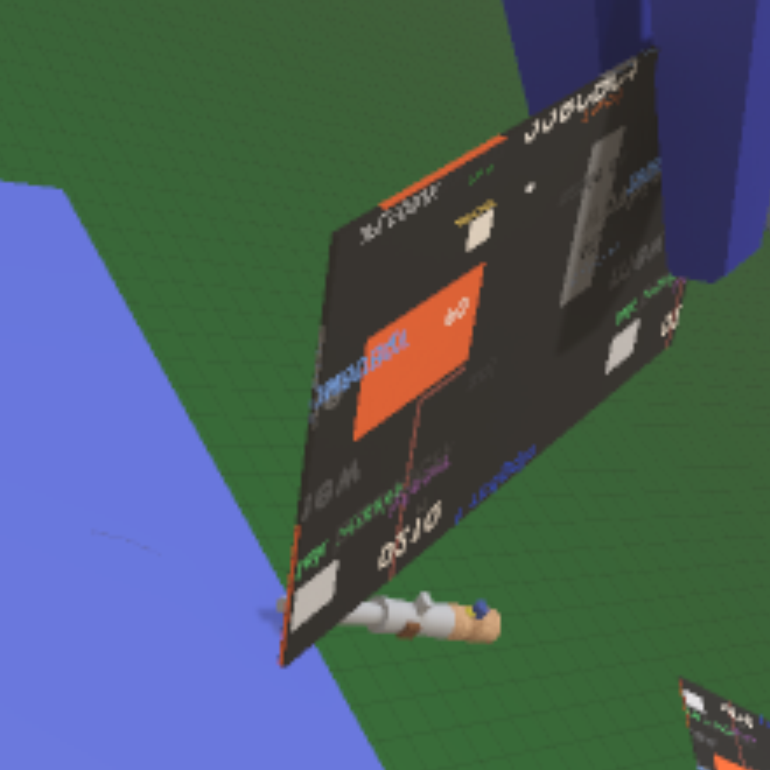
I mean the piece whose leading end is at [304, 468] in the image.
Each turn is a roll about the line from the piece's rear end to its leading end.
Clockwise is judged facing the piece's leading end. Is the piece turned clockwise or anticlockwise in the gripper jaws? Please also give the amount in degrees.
14 deg clockwise
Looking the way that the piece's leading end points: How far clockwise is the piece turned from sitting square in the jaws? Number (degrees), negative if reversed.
-14
